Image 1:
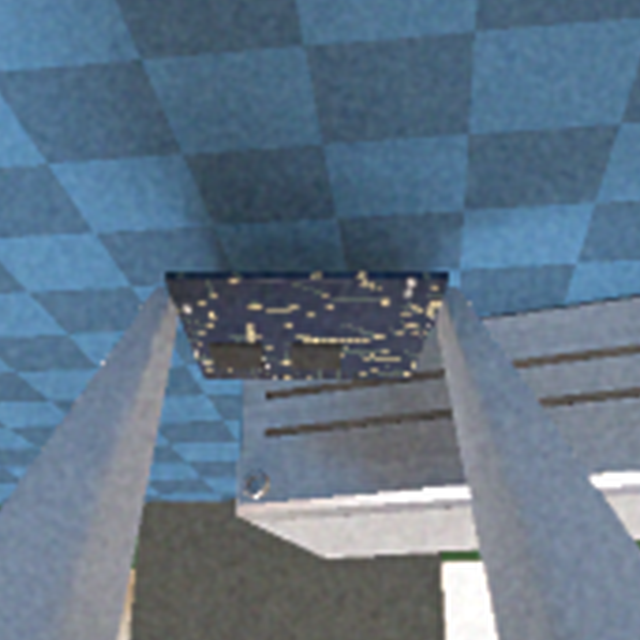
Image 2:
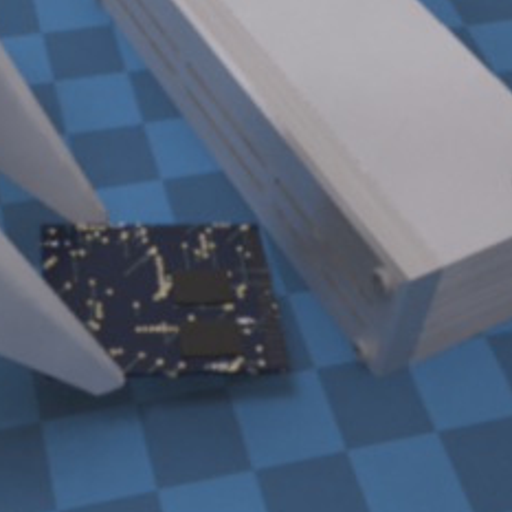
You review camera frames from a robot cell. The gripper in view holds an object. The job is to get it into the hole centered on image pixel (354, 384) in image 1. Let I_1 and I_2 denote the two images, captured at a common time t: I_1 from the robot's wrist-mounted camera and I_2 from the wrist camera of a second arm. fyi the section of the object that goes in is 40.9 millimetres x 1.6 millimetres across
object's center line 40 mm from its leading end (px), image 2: x=99, y=297
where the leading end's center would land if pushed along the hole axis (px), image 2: x=329, y=270
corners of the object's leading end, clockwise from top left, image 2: x=258, y=224, x=289, y=368, x=288, y=372, x=257, y=228
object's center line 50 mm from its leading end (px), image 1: x=306, y=281
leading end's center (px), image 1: x=306, y=374
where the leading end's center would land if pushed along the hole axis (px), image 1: x=333, y=399
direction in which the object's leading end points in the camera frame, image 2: [0.98, 0.01, 0.18]
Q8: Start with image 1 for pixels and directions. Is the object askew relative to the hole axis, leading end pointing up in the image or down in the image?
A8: up
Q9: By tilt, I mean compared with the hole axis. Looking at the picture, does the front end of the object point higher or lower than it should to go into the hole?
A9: higher
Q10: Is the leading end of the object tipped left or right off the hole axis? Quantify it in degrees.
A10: left, 21 degrees
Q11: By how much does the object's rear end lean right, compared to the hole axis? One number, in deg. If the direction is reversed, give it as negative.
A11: 21
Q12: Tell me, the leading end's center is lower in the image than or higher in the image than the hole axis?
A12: lower
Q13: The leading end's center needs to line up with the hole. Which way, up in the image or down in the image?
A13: up
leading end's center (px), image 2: x=272, y=294
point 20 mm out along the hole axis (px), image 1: x=321, y=351
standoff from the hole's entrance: 15.6 mm
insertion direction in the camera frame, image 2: [0.88, -0.31, 0.35]
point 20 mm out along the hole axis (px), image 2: x=244, y=293
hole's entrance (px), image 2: x=317, y=263
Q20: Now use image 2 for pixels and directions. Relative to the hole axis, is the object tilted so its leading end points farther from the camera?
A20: no
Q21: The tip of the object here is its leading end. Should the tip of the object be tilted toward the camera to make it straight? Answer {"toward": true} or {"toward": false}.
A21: {"toward": false}
